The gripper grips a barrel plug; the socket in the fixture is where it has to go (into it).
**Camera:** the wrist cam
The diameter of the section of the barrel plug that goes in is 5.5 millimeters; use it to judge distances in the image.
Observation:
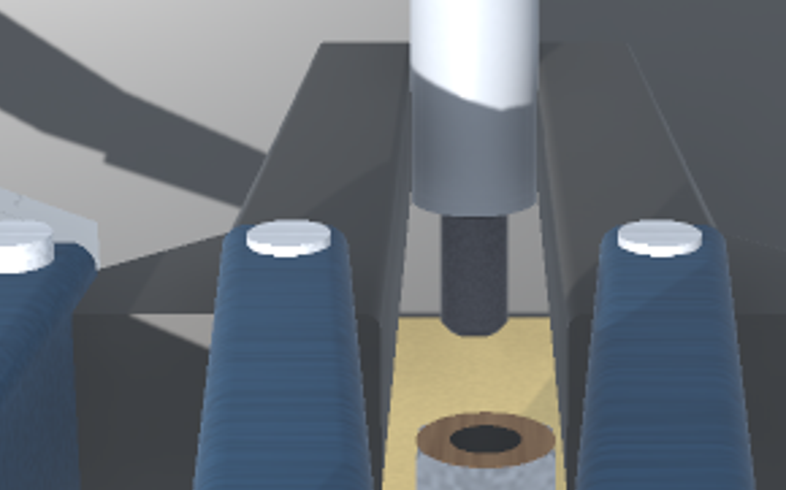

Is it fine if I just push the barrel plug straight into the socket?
No. Shift the barrel plug 0.001 m to the right and 0.002 m toward the viewer. Then slide it straight in.
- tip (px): (474, 329)
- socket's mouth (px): (485, 439)
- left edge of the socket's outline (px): (449, 439)
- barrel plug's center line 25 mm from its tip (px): (474, 27)
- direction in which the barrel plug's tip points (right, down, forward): [0.00, 0.97, 0.23]
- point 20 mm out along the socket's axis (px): (486, 203)
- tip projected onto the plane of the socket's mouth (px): (474, 429)
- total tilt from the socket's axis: 1°
